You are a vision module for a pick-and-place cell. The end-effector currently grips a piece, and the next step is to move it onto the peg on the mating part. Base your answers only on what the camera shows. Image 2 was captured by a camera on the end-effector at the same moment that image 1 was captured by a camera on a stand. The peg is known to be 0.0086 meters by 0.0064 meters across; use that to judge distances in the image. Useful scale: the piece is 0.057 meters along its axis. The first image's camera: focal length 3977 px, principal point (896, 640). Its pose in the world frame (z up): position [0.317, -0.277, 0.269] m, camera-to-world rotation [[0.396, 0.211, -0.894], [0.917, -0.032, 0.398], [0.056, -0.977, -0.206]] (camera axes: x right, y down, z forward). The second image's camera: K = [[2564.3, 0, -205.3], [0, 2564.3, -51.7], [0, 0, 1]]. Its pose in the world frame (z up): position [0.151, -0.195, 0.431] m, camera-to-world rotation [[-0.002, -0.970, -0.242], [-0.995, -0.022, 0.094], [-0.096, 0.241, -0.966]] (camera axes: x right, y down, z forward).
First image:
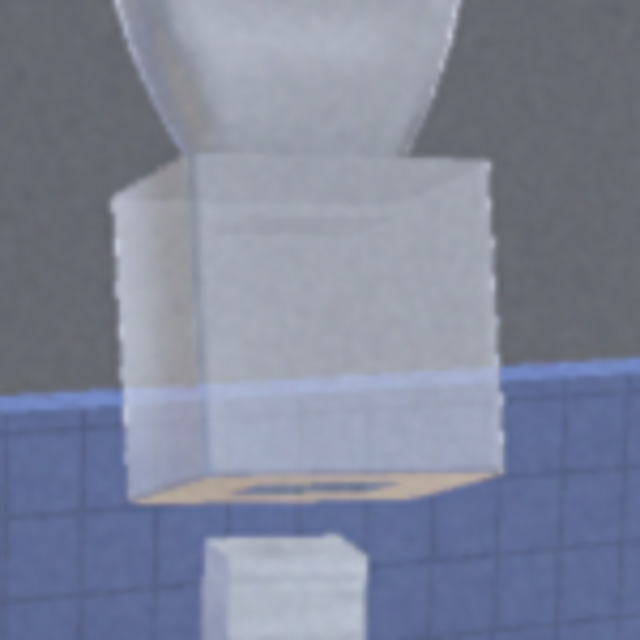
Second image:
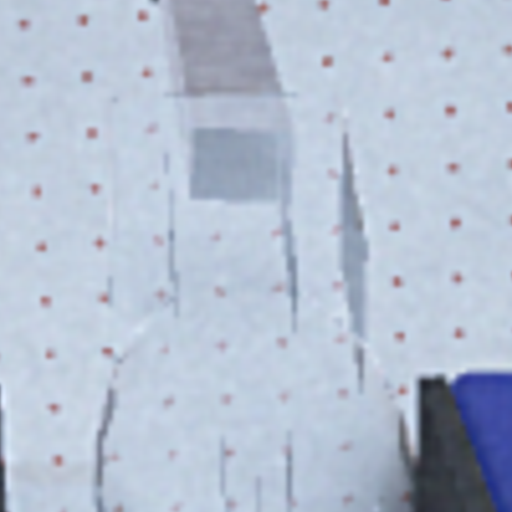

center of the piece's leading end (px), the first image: (314, 488)
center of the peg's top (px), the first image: (285, 547)
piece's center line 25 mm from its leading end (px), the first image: (293, 88)
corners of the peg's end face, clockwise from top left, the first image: (204, 539), (338, 536), (366, 555), (229, 559)
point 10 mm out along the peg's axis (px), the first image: (289, 387)
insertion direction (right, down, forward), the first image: [-0.06, 0.98, 0.21]
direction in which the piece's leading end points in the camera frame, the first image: [0.06, 1.00, -0.04]
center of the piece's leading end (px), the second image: (223, 178)
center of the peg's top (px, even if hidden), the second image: (242, 165)
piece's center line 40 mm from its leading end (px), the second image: (256, 504)
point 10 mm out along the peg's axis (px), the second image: (250, 205)
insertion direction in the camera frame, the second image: [0.10, -0.24, 0.97]
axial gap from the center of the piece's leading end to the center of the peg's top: 3.7 mm
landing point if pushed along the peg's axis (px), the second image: (220, 164)
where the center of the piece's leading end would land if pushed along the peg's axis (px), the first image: (313, 546)

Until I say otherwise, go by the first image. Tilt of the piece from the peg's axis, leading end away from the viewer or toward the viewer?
toward

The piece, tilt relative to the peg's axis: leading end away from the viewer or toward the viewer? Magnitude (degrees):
toward, 15°

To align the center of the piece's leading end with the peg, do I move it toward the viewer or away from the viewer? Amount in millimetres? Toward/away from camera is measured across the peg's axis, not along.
toward, 0.4 mm

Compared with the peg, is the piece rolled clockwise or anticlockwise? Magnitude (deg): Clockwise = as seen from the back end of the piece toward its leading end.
anticlockwise, 4°

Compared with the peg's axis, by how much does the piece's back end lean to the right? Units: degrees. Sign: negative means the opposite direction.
-4

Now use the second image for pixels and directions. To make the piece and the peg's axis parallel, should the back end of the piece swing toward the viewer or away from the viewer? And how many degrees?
toward, 15°

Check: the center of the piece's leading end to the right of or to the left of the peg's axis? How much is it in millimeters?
left, 1.7 mm

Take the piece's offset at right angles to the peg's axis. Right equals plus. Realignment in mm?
1.7 mm
